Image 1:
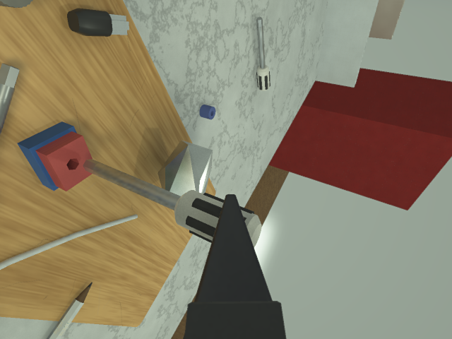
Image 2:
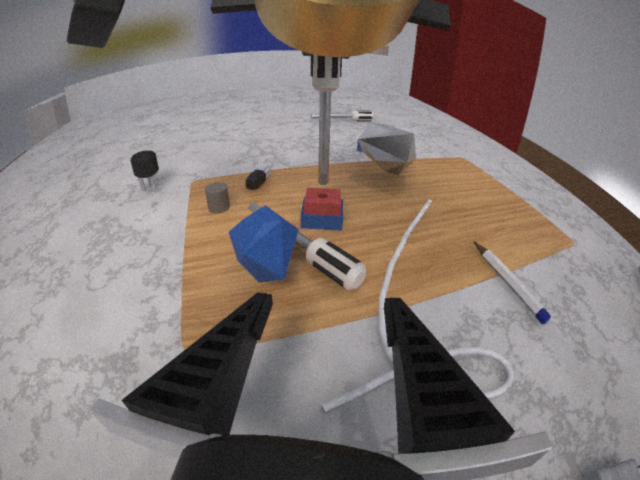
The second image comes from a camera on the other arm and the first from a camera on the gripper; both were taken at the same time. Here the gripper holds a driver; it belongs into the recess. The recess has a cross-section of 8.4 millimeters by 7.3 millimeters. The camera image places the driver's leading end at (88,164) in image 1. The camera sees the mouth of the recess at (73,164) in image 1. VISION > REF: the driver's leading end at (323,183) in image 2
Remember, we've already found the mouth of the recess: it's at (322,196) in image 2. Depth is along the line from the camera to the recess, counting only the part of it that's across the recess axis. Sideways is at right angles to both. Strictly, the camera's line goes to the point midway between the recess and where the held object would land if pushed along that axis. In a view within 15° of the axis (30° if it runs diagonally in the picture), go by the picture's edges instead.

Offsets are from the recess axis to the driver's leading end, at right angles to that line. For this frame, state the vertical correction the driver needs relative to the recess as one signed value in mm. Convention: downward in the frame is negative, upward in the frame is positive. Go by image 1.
-3.8 mm

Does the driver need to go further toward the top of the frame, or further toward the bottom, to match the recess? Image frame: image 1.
Further toward the bottom

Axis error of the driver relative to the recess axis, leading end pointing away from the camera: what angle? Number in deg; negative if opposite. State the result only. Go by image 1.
1

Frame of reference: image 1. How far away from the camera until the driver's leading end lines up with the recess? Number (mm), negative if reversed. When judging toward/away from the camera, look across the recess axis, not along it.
-2.1

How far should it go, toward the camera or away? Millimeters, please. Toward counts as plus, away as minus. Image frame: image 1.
+2.1 mm
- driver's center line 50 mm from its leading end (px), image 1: (148,190)
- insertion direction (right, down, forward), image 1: [-0.86, -0.31, 0.40]
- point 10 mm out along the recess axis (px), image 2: (323,184)
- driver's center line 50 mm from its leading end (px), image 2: (324,121)
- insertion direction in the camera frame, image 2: [-0.04, 0.79, 0.61]
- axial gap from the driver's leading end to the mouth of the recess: 9.0 mm
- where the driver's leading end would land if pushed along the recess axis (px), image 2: (322,193)
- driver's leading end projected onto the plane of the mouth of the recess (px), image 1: (78,160)

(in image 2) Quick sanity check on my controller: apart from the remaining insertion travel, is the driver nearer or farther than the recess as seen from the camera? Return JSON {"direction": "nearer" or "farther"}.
{"direction": "farther"}

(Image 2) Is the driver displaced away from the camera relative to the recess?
Yes
